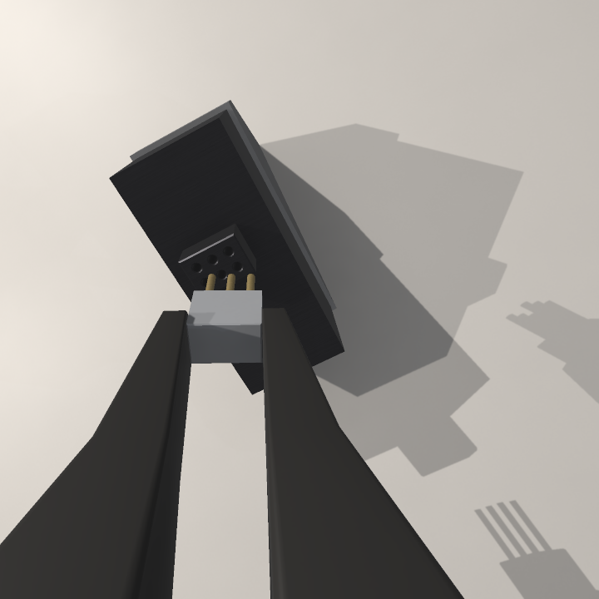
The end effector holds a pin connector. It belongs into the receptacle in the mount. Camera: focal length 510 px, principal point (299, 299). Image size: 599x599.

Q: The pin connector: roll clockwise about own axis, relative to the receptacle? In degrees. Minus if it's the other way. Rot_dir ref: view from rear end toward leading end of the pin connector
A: 27.4

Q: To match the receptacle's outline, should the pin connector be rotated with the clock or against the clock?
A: against

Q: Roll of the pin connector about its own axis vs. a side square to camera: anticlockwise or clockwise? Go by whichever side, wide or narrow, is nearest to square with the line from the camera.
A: Anticlockwise

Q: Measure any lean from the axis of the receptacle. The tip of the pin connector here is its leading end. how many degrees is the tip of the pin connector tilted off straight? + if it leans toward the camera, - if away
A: +9.0°

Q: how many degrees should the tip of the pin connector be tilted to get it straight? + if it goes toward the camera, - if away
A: -9.0°

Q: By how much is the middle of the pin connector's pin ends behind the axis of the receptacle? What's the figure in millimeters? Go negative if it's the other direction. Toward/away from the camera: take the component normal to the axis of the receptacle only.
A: 0.3
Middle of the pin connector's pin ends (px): (232, 285)
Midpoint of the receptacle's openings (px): (217, 267)
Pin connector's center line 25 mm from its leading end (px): (225, 343)
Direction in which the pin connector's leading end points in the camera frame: [-0.05, -0.54, 0.84]
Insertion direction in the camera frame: [-0.07, -0.40, 0.91]

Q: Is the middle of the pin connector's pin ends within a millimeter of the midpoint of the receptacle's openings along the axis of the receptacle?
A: No
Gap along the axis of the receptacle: 10.8 mm
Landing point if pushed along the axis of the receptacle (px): (233, 271)
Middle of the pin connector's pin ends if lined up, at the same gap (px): (214, 281)
